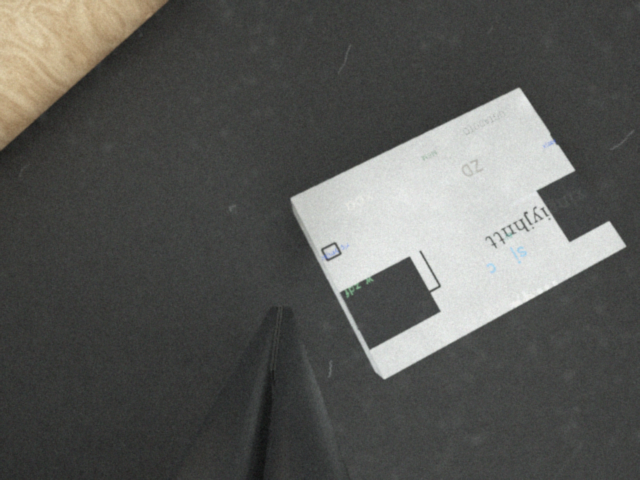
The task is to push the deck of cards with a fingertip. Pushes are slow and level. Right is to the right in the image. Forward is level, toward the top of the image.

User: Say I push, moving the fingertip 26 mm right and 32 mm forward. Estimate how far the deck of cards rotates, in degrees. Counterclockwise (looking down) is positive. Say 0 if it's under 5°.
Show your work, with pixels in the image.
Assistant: The push goes from [281, 318] to [366, 215].
In the image, it goes mostly up.
The center of mass is at [448, 228].
The push's line passes left of the center of mass.
Pushing up, left of the center of mass, turns it clockwise.
Answer: -16

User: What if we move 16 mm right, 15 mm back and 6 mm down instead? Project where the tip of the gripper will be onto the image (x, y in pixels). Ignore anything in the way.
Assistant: [334, 368]

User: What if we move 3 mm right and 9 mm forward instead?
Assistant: [293, 288]
